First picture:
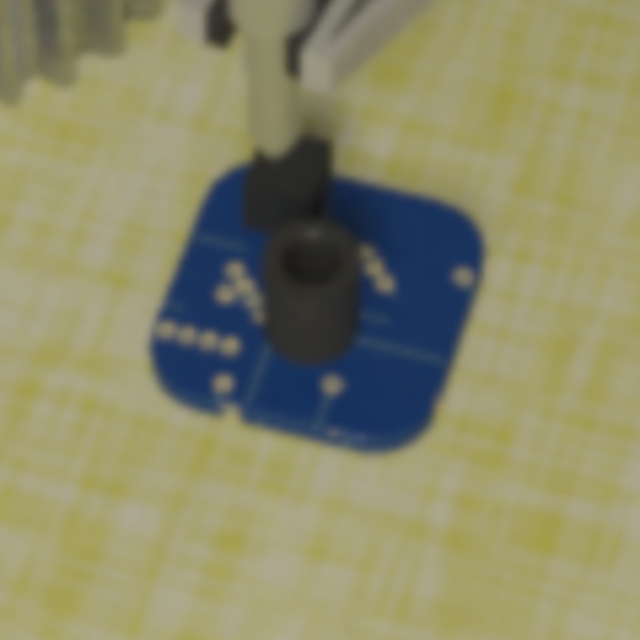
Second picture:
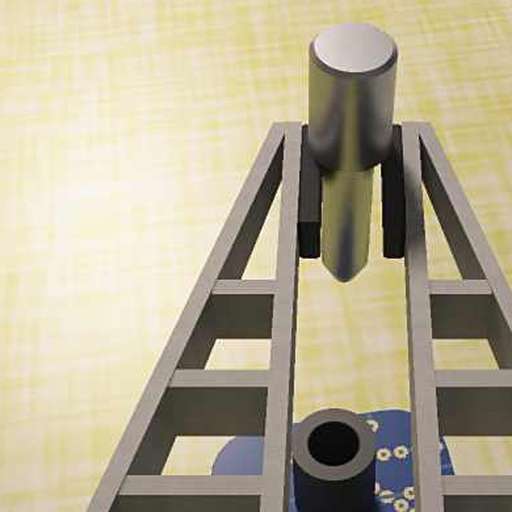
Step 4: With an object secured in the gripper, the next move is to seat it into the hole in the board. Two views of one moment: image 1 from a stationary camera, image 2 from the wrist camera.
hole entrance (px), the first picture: (311, 259)
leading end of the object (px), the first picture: (275, 148)
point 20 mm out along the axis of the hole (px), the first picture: (312, 141)
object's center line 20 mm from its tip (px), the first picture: (272, 7)
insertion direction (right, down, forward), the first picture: [0.02, 0.57, 0.82]
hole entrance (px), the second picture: (333, 443)
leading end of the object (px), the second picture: (343, 274)
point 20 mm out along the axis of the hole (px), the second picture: (331, 338)
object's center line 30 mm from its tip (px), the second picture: (352, 69)
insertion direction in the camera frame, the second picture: [0.00, 0.74, 0.68]
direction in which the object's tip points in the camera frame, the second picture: [-0.03, 0.71, 0.71]
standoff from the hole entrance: 24.4 mm
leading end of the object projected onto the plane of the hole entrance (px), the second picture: (344, 406)
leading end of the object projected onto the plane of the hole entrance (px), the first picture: (275, 294)

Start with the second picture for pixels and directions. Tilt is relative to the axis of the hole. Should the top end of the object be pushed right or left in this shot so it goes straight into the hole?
Left.

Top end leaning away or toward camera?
toward

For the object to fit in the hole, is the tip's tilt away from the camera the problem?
Yes

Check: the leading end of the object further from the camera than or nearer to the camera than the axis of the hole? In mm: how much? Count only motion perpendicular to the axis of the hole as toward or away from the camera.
further, 5.4 mm

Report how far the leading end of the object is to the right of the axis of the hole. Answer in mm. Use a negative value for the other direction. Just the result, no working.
1.4
